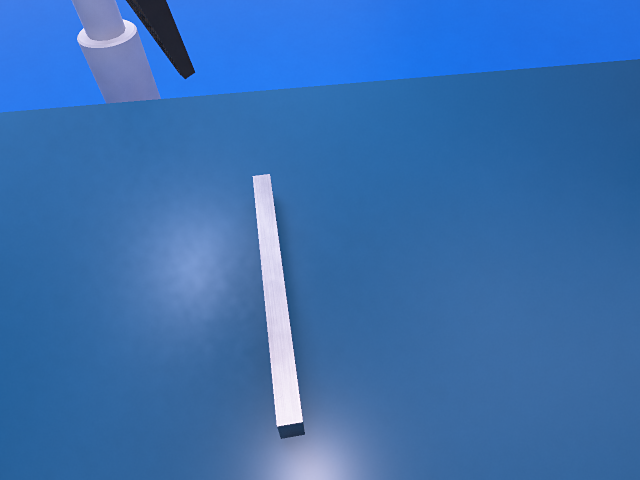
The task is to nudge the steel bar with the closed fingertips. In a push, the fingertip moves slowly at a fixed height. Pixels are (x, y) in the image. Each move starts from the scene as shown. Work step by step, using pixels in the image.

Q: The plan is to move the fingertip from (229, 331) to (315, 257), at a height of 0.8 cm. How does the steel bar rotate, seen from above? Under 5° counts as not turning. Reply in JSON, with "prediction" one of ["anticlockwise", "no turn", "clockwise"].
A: Center of mass: (274, 283)
Looking along the push, its line passes 0.3 cm right of the center of mass.
The fingertip meets that side 37° from head-on, so it slides along it, and the force ends up right of the center of mass.
That turns it counterclockwise.
Answer: {"prediction": "anticlockwise"}

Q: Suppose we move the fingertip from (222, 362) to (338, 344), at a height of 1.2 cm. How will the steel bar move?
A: Center of mass: (274, 283)
Looking along the push, its line passes 6.5 cm right of the center of mass.
Pushing on the right turns it counterclockwise.
Answer: It slides, and turns counterclockwise by about 25° (seen from above).

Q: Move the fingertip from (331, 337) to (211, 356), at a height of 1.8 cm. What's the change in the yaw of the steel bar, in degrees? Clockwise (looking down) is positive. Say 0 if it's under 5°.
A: Center of mass: (274, 283)
Looking along the push, its line passes 6.2 cm left of the center of mass.
Pushing on the left turns it clockwise.
Answer: 31

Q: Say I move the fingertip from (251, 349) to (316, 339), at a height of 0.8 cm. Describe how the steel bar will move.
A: Center of mass: (274, 283)
Looking along the push, its line passes 5.6 cm right of the center of mass.
Pushing on the right turns it counterclockwise.
Answer: It slides, and turns counterclockwise by about 20° (seen from above).

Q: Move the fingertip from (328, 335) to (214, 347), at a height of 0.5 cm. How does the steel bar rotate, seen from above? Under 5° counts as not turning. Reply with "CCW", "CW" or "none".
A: Center of mass: (274, 283)
Looking along the push, its line passes 5.0 cm left of the center of mass.
Pushing on the left turns it clockwise.
Answer: CW
